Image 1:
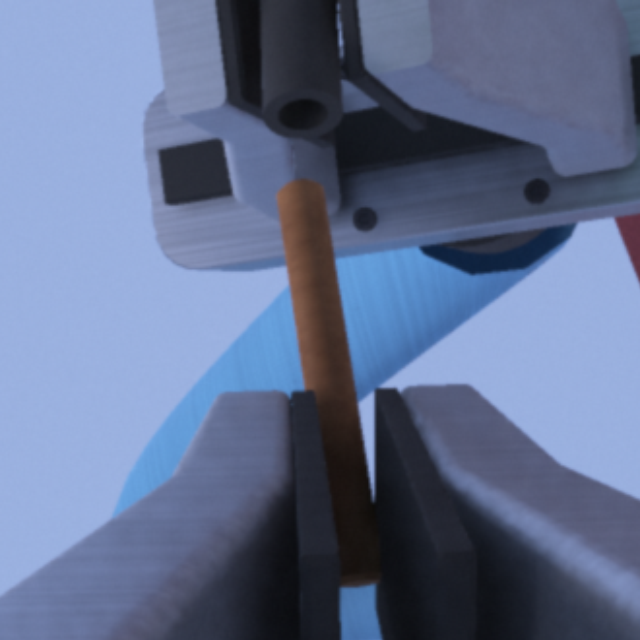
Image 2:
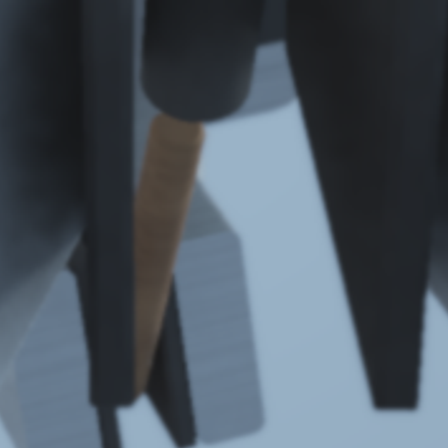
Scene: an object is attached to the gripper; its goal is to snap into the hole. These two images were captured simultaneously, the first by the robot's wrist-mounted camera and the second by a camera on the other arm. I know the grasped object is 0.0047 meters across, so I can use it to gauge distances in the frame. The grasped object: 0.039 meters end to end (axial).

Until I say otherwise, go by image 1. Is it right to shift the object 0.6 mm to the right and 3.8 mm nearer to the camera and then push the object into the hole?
Not yet. That move goes the wrong way. Swing the object's back end 5.9° to the left and 3.4° nearer to the camera, pivoting on its tip. Shift the object 0.6 mm to the right and 3.8 mm further from the camera. Then guide it straight in.
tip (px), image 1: [299, 188]
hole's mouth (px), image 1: [302, 114]
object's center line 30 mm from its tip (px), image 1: [344, 484]
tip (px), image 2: [178, 126]
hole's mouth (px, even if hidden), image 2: [195, 77]
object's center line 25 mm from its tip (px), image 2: [139, 304]
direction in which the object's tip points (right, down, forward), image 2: [0.09, -0.76, -0.65]
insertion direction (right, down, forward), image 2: [0.01, -0.70, -0.71]
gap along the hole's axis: 11.2 mm
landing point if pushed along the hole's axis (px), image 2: [188, 38]
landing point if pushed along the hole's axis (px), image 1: [295, 92]
